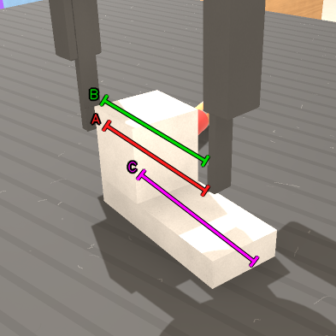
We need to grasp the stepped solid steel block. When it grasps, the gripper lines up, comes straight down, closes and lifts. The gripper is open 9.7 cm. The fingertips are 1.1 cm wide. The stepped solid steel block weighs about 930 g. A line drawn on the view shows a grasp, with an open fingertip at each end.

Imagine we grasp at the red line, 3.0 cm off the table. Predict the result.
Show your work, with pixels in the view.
Open fingertips: (106, 125) and (205, 190)
Way in: clear.
The fingers overlap it by 2.7 cm from their tips.
Width at the pads: 3.6 cm
Once gripped, the pads press on it head-on.
Weight: about 930 g
Center of mass: (164, 178), 1.4 cm horizontally from the middle of where it's gripped
The pads can hold that.
Answer: It's held firmly, and lifts cleanly.
